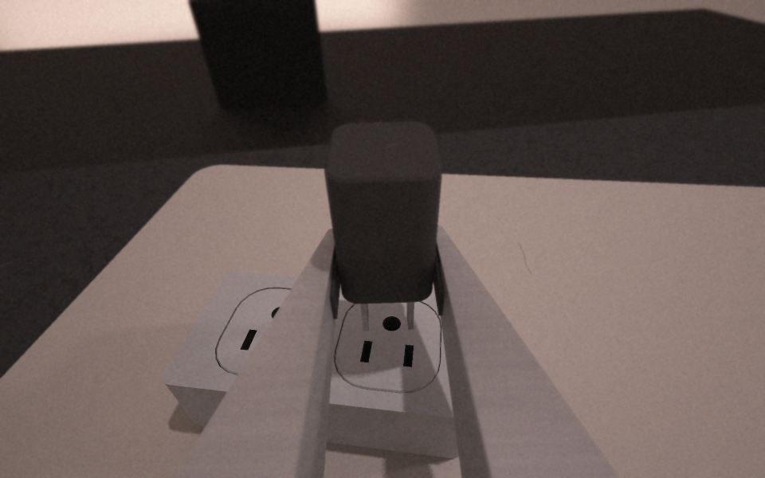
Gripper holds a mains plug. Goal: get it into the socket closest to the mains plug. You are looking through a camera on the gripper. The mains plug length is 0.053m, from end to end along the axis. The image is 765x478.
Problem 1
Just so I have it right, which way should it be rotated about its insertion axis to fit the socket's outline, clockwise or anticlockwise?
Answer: Clockwise

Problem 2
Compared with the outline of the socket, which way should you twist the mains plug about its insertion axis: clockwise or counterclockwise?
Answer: Twist it clockwise.

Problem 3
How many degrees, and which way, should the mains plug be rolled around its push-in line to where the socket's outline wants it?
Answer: 9° clockwise.

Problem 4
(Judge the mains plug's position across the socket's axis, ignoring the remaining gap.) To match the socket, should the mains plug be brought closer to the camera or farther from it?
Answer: Closer

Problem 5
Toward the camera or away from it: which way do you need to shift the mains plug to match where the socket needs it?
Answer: Toward
